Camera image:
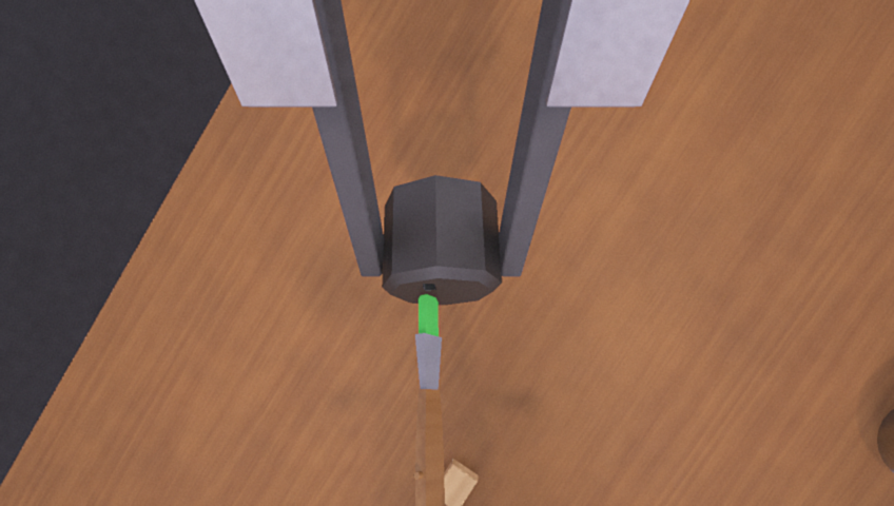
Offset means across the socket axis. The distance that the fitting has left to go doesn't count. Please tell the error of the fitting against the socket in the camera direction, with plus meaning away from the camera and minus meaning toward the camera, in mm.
-3.2 mm
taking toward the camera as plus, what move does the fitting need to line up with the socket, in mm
-3.2 mm
